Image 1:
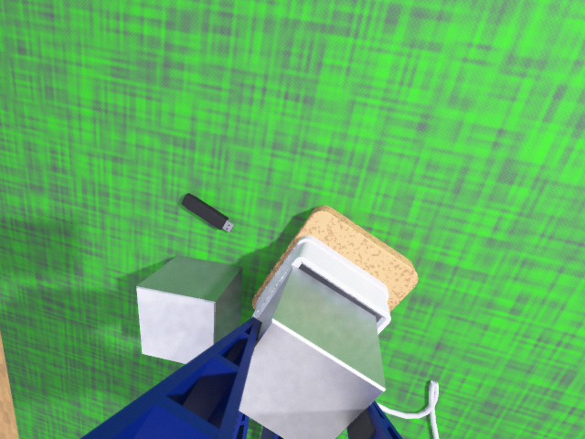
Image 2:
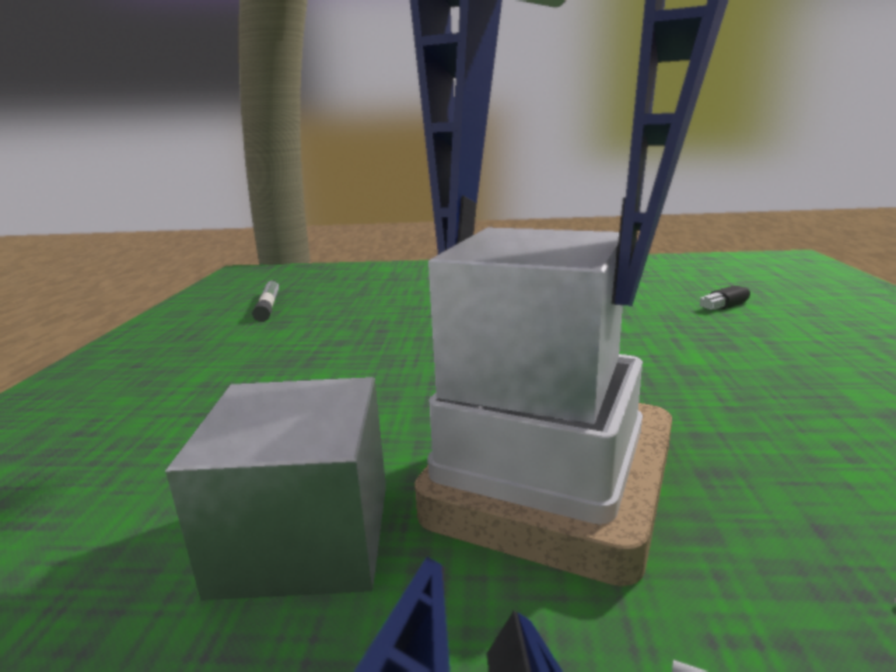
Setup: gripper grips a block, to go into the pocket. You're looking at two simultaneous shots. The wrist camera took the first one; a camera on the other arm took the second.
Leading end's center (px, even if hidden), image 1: [309, 322]
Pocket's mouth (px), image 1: [314, 324]
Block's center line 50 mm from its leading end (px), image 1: [296, 388]
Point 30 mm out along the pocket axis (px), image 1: [308, 358]
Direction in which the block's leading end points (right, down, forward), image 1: [0.18, -0.30, 0.94]
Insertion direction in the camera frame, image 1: [0.18, -0.30, 0.94]
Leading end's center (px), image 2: [533, 378]
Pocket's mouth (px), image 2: [541, 378]
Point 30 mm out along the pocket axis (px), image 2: [542, 307]
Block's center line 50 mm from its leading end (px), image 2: [534, 255]
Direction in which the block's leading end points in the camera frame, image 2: [0.04, 0.93, 0.37]
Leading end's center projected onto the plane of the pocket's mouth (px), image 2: [533, 378]
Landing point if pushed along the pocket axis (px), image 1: [309, 322]
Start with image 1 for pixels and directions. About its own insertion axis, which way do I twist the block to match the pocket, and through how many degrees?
Clockwise, through 2 degrees.
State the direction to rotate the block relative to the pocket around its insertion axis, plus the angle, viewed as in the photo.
clockwise, 2°
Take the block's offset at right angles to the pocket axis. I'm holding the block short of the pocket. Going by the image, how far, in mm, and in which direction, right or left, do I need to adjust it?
3 mm, right
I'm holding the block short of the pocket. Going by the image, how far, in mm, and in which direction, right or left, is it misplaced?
3 mm, left
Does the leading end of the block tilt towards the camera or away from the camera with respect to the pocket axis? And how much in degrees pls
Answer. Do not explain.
0 degrees
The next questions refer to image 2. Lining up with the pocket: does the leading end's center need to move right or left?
Right
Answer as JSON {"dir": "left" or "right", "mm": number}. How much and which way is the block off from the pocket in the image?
{"dir": "left", "mm": 3}
